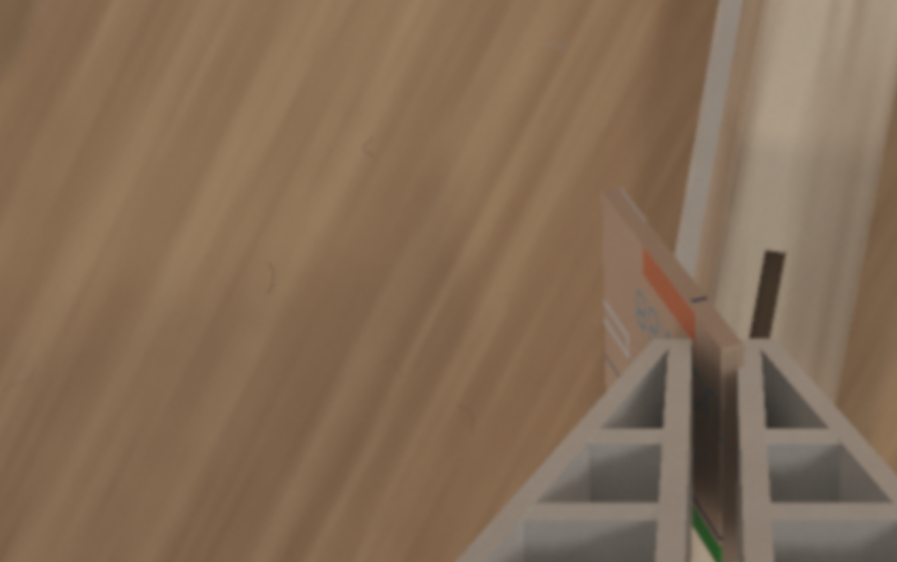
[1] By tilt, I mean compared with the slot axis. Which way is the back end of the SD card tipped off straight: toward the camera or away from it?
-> The back end is tipped away from the camera.
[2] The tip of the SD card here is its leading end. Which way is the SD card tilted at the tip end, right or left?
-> Left
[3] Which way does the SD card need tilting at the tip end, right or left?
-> Right
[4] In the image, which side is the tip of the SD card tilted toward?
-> Left
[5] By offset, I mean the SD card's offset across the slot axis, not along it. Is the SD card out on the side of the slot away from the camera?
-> No
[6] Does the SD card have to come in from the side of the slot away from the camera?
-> No
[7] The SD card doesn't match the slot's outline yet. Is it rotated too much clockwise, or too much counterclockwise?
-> It's rotated too much counterclockwise.
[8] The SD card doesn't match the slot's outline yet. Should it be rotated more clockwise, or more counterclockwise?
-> It should be rotated more clockwise.
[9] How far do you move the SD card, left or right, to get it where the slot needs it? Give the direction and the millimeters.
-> 13.4 mm right
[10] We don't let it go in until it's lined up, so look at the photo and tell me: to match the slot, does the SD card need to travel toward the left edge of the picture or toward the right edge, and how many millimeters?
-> Toward the right edge, 13.4 mm
